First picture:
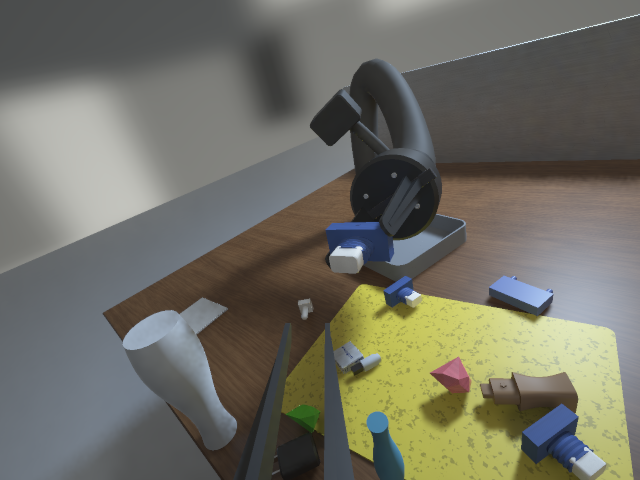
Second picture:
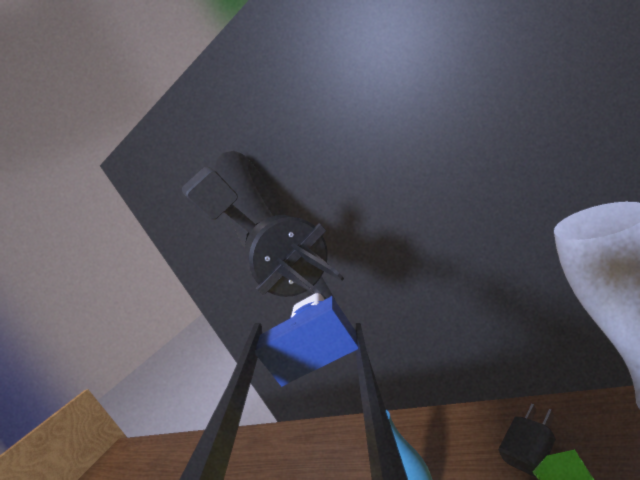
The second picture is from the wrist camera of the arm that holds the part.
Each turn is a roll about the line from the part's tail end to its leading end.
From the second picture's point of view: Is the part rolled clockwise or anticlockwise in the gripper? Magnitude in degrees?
Anticlockwise, 32°

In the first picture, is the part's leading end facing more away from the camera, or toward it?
Toward

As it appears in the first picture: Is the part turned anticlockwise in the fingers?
No
